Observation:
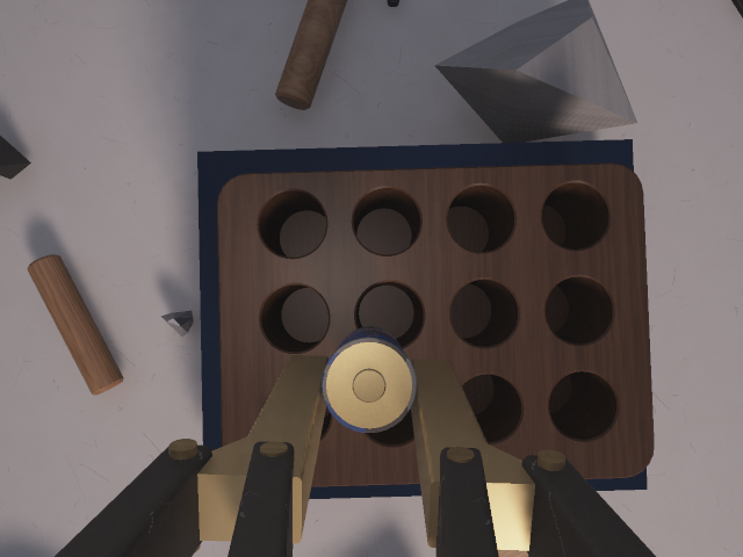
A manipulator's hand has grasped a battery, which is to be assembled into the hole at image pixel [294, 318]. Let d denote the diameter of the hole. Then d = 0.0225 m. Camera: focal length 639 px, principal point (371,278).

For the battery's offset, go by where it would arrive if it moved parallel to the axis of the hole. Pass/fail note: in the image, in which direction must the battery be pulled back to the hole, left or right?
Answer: Left
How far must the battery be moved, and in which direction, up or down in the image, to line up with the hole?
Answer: 13.0 mm up
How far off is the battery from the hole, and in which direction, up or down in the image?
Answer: 13.0 mm down
